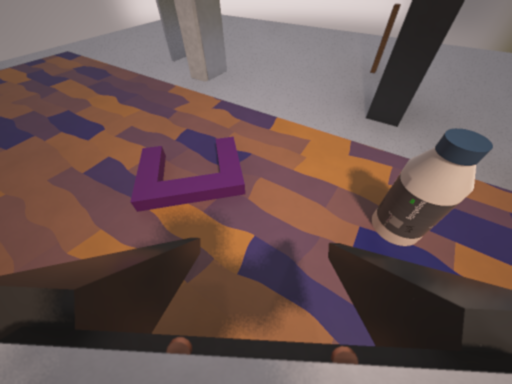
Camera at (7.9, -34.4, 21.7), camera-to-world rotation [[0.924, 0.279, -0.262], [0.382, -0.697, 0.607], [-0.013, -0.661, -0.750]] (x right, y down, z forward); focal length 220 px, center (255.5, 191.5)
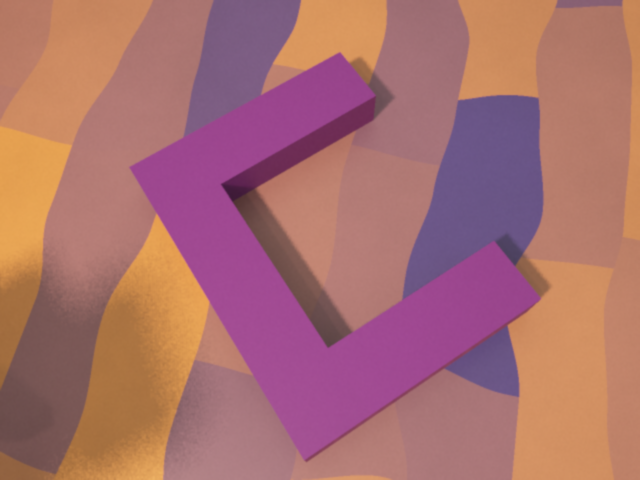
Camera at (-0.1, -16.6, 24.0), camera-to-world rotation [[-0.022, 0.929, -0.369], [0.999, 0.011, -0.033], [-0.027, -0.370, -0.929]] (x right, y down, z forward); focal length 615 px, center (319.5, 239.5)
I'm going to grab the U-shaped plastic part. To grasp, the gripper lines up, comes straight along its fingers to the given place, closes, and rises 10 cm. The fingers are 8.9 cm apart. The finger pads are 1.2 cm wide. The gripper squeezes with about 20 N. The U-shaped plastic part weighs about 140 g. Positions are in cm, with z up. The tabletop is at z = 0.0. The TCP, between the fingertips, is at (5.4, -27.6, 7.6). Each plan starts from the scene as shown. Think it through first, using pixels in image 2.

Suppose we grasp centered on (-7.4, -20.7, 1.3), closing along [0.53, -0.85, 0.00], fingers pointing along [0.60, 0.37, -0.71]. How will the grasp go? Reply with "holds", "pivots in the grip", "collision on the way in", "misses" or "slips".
Open fingertips: (129, 337) and (331, 225)
Their height above the table: 1.3 cm
Way in: clear.
The fingers overlap it by 1.4 cm from their tips.
Width at the pads: 2.7 cm
Once gripped, the pads press on it head-on.
Weight: about 140 g
Center of mass: (302, 251)
The pads can hold that.
Answer: holds

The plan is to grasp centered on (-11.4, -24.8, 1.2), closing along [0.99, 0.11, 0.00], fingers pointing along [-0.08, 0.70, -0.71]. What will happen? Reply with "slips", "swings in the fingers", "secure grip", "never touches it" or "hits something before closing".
Open fingertips: (145, 98) and (141, 289)
Their height above the table: 1.2 cm
Way in: clear.
The fingers overlap it by 0.7 cm from their tips.
They meet a corner or a slope.
That's too steep for friction to hold.
Answer: slips
